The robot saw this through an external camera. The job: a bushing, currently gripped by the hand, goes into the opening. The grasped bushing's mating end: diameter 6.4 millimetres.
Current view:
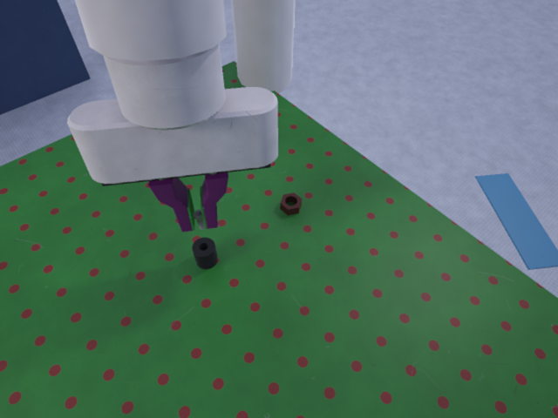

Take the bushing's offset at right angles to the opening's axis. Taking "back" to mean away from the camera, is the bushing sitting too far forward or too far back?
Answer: too far back

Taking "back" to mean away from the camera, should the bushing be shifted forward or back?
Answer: forward

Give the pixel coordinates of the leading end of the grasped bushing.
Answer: x=203, y=226

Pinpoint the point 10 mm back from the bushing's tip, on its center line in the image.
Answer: x=200, y=218

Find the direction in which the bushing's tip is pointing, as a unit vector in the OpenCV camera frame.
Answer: [0.08, 0.66, 0.75]

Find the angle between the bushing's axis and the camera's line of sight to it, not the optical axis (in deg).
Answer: 42

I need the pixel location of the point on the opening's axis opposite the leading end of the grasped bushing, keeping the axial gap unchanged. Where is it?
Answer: x=199, y=232

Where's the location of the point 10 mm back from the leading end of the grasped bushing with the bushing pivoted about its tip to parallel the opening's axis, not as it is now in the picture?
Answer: x=201, y=219

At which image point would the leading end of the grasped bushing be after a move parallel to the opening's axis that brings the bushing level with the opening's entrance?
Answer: x=206, y=241
